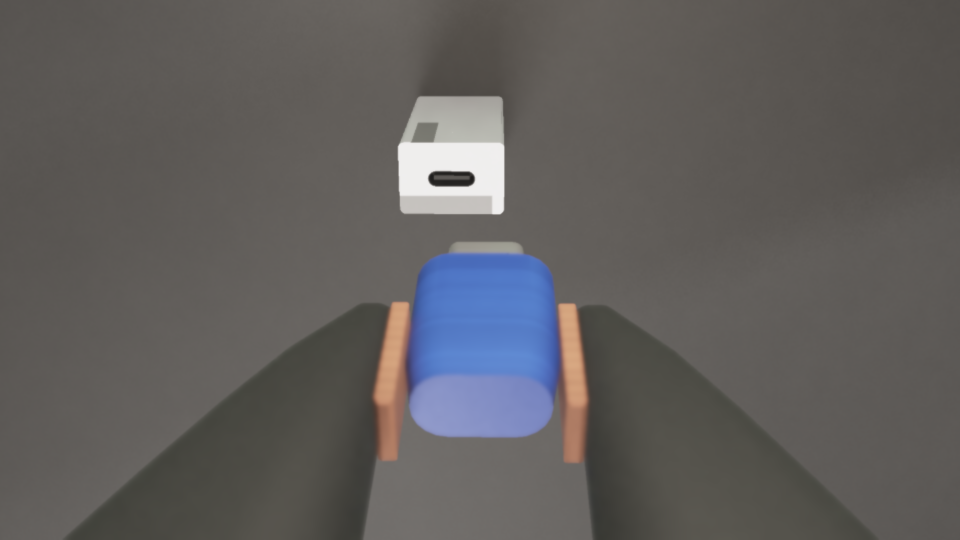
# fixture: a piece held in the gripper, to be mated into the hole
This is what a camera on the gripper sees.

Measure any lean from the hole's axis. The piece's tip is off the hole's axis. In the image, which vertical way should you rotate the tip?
Down
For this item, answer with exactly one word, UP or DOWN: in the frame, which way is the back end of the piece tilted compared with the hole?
DOWN
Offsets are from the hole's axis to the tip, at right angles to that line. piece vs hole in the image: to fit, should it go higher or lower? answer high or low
low
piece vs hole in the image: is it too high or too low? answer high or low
high
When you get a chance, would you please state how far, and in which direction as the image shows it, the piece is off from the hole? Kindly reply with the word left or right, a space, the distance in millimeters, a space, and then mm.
right 7.2 mm
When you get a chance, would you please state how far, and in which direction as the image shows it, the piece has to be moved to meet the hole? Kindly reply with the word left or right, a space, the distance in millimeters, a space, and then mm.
left 7.2 mm
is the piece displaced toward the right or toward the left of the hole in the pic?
toward the right
